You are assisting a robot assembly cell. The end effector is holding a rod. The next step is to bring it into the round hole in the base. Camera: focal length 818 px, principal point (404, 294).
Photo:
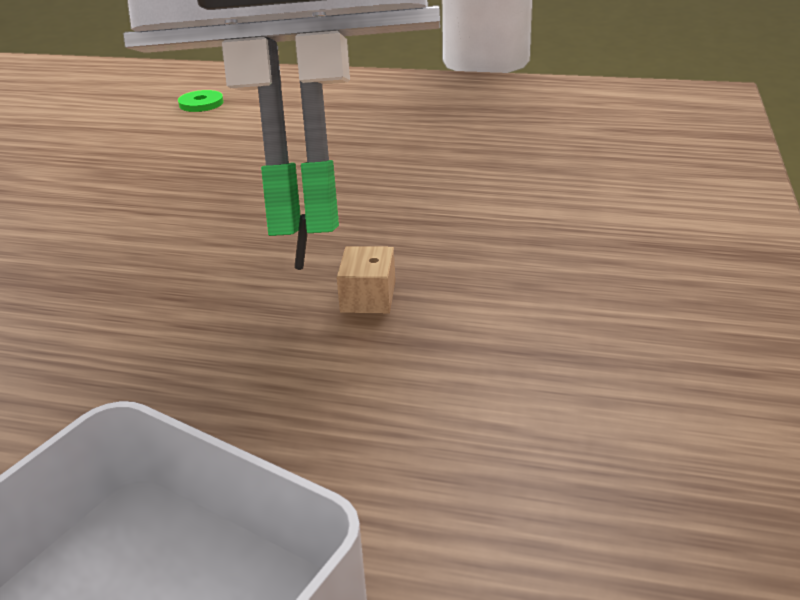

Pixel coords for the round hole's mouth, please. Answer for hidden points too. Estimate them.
(373, 260)

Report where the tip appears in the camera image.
(298, 268)

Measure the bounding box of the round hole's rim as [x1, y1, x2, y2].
[368, 257, 378, 263]

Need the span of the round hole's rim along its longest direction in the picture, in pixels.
10

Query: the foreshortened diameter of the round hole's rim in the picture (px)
5

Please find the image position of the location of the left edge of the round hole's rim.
(368, 260)

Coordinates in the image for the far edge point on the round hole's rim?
(373, 257)

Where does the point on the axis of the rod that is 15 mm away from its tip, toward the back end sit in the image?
(302, 240)

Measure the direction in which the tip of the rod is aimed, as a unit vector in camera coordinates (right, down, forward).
[-0.17, 0.77, 0.61]

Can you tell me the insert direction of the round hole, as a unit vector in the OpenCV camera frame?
[0.04, 0.84, 0.55]

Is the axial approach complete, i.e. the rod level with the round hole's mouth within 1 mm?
yes

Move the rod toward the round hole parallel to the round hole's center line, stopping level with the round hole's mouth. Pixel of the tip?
(298, 268)

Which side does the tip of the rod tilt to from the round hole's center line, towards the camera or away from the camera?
away

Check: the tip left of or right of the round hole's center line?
left

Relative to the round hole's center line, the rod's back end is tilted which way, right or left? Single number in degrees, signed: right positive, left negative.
11

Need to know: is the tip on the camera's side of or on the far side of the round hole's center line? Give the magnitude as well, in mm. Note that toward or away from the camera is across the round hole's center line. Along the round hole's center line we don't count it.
1.4 mm to the camera's side

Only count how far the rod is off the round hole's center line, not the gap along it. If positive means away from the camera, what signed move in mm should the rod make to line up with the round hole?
+1.4 mm
